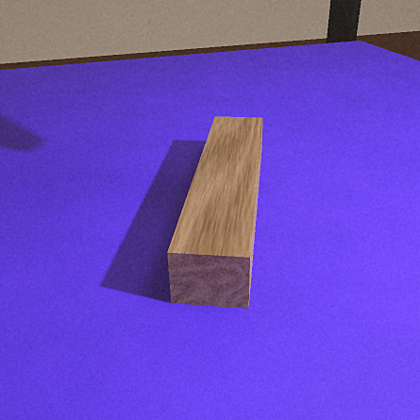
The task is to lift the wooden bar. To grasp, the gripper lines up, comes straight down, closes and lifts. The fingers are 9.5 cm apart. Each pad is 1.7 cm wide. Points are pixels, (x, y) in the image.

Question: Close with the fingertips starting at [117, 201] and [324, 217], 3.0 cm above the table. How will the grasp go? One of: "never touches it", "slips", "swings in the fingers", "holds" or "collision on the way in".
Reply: never touches it
